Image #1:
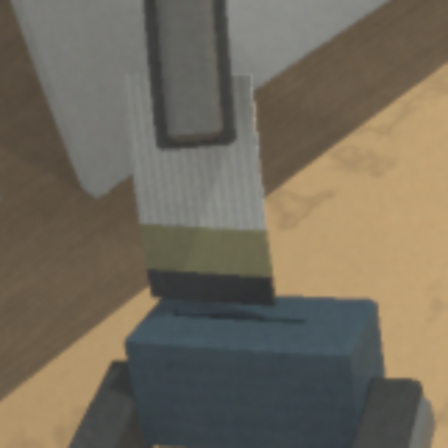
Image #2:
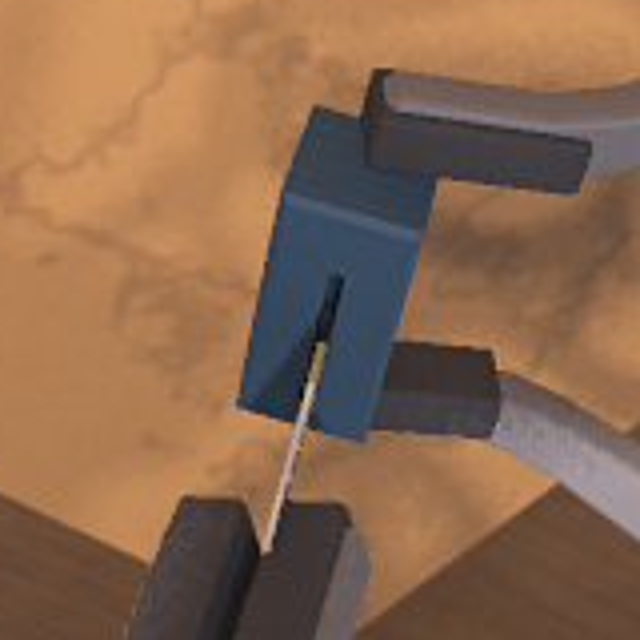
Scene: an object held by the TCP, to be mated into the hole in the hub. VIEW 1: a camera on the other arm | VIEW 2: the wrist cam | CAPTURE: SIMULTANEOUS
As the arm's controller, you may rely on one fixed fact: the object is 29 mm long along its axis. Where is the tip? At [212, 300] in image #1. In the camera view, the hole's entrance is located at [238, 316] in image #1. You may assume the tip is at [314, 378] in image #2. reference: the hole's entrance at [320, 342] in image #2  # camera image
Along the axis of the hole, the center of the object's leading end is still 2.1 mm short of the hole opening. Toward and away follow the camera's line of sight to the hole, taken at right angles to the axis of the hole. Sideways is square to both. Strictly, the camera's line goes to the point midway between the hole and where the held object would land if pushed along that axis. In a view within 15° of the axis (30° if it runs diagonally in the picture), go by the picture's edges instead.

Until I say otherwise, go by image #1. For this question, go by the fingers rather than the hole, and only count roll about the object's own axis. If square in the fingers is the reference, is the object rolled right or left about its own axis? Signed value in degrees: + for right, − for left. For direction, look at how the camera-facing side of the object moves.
-23.3

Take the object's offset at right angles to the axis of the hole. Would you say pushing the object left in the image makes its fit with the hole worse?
Yes

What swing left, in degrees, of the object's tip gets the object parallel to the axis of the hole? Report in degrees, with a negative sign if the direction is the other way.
-0.4
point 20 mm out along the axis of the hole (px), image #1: [216, 164]
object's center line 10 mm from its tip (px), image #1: [202, 226]
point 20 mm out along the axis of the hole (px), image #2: [280, 483]
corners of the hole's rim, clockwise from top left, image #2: [329, 275], [344, 279], [313, 405], [299, 401]
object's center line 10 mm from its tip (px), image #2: [295, 446]
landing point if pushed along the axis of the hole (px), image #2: [318, 364]
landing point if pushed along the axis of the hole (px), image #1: [215, 316]
